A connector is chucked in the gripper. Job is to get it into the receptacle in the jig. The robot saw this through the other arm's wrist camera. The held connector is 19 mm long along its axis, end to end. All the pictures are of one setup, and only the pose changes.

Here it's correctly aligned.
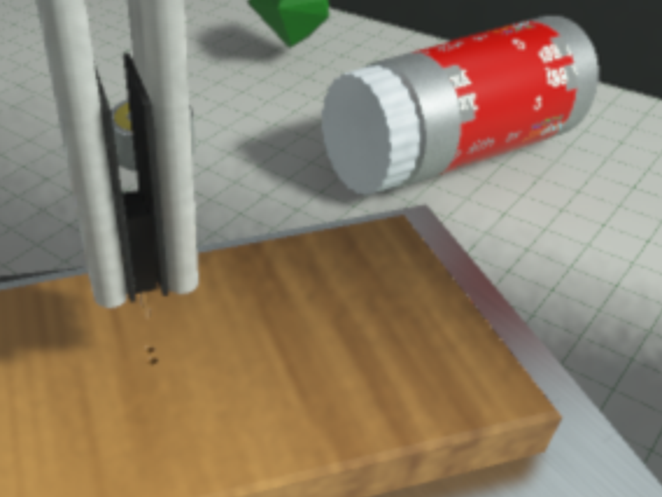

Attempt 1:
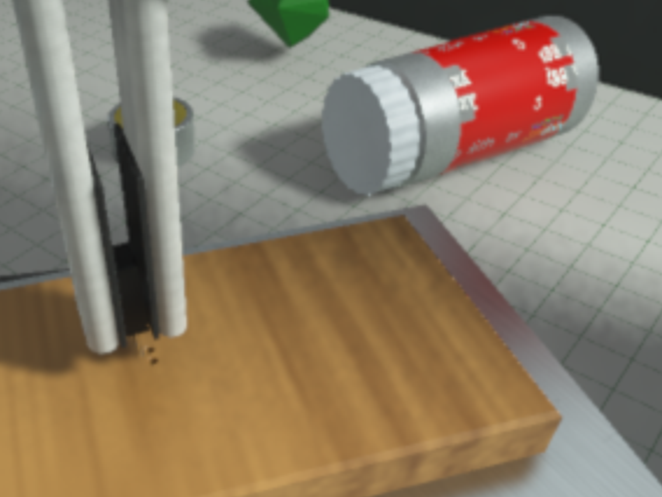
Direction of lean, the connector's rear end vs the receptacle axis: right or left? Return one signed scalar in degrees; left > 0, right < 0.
3

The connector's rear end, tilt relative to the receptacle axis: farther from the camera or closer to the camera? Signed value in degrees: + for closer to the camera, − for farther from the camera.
0

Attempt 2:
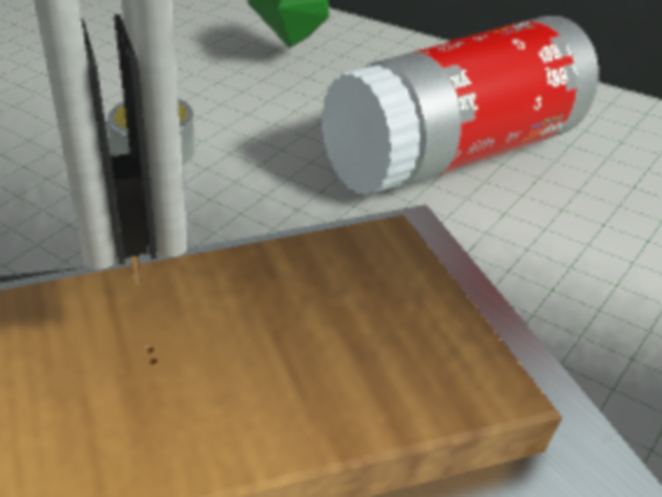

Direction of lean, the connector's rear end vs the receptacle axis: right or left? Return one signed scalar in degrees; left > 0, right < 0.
0

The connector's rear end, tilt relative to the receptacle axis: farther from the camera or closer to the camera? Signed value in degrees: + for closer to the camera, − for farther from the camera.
0

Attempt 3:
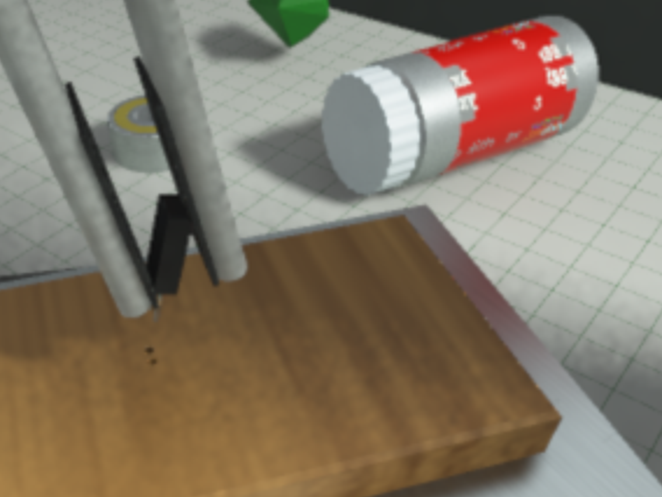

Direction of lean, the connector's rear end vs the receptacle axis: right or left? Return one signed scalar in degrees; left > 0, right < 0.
-14

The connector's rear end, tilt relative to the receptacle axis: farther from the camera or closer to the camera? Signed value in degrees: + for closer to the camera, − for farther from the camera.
-3
